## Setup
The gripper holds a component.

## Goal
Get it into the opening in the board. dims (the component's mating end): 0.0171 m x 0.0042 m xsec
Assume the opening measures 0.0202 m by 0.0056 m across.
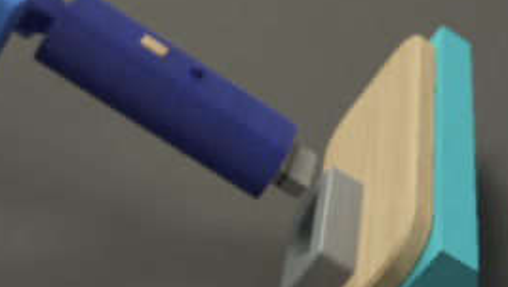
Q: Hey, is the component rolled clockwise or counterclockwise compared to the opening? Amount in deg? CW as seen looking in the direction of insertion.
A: counterclockwise, 10 deg
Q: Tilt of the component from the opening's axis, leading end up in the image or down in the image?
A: down
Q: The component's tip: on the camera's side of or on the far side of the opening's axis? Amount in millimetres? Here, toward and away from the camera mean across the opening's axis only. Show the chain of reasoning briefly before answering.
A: Leading end at x=306, y=180, opening at x=305, y=229
Gap along the axis ≈ 2.7 mm
Pushed straight in, it lands at x=319, y=188
Its miss has a component of 9.0 px away from the camera
Scale that way ≈ 1.37 px/mm
Offset = 9.0 / 1.37 = 6.6 mm
Answer: far side, 6.6 mm
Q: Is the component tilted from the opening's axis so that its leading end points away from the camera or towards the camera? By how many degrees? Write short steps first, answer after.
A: If it were straight, the component would be seen about 77° from end-on
It's seen about 84° from end-on
Its tail end leans 84 - 77 = 7° away from the camera, so its leading end points towards the camera
Answer: towards, 7 deg
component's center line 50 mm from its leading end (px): x=57, y=21
